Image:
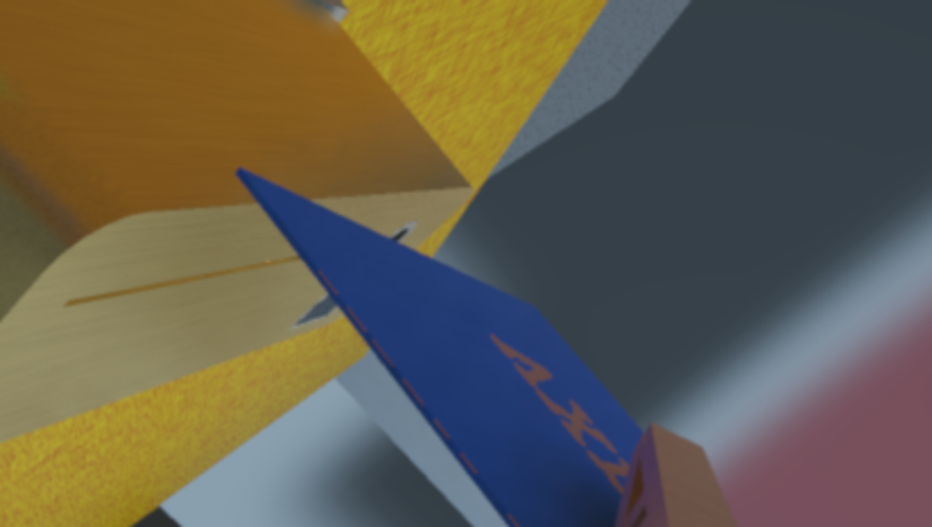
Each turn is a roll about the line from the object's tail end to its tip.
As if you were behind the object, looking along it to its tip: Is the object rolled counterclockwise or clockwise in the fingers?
clockwise
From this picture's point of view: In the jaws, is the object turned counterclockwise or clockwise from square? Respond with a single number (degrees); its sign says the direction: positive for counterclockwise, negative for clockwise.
-22
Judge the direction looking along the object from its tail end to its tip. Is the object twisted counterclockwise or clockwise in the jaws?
clockwise
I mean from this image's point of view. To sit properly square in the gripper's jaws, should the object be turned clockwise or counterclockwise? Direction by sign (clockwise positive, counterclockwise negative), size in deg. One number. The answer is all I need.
-22
